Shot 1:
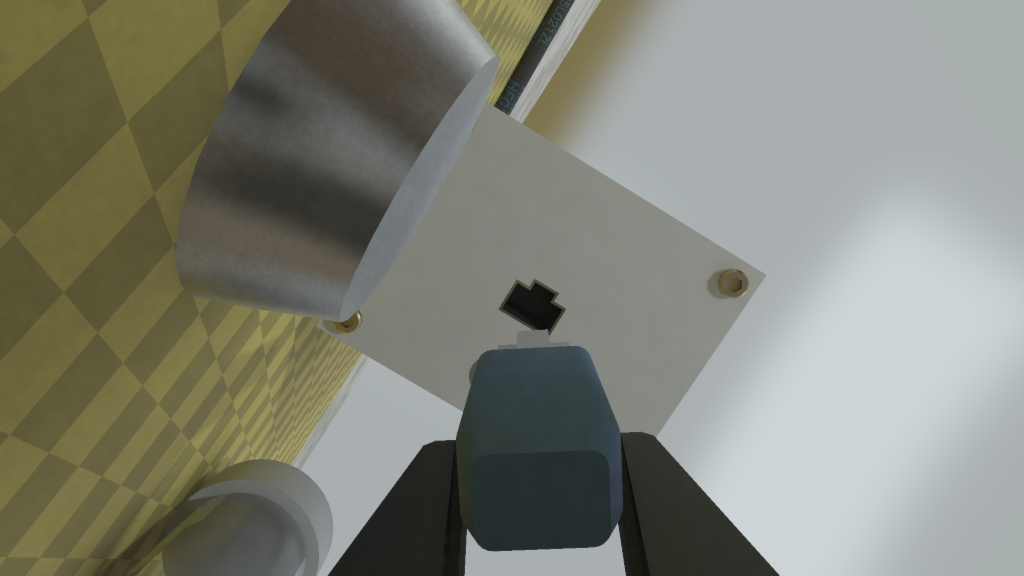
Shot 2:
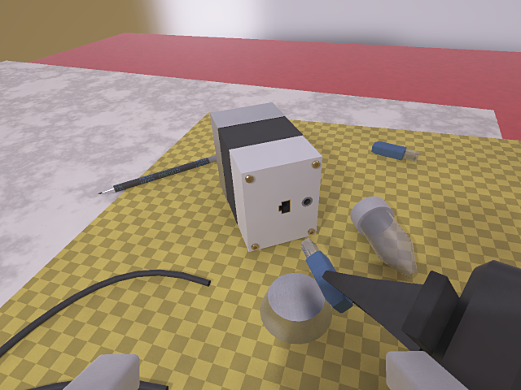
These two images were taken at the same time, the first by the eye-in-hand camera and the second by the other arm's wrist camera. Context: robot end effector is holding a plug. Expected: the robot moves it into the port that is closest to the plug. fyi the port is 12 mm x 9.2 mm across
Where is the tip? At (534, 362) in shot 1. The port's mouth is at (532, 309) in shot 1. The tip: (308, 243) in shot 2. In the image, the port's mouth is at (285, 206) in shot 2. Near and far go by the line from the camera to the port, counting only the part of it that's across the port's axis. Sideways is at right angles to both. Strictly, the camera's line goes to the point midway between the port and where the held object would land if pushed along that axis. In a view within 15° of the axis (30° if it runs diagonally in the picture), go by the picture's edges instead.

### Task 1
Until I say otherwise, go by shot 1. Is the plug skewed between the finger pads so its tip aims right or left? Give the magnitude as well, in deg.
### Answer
0°
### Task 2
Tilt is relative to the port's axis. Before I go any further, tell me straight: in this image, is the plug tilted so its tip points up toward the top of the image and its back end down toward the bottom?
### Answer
No
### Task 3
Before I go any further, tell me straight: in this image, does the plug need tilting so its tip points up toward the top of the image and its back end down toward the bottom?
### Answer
Yes
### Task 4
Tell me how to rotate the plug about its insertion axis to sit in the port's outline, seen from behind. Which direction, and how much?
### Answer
Clockwise, 34 degrees
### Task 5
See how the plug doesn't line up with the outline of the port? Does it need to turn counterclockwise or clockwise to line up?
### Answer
clockwise
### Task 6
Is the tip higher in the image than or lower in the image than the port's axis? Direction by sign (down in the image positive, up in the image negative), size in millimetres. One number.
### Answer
0.0
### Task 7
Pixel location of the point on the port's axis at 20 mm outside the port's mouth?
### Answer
(532, 329)
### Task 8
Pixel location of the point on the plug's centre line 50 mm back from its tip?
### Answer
(540, 490)
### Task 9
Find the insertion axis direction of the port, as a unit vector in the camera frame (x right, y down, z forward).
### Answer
[0.02, -0.17, 0.99]
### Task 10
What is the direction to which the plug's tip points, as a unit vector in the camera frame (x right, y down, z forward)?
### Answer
[0.02, -0.13, 0.99]
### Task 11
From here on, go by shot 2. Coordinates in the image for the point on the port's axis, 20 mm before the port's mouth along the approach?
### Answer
(295, 222)
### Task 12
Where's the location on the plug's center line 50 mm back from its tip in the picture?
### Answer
(341, 302)
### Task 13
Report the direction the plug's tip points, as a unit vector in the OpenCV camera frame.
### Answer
[-0.27, -0.59, 0.76]
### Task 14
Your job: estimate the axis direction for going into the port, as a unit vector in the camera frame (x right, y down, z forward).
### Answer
[-0.31, -0.57, 0.77]
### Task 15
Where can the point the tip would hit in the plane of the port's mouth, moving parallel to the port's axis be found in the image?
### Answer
(285, 206)
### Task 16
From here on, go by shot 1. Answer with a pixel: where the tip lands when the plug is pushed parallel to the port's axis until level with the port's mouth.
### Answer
(532, 309)
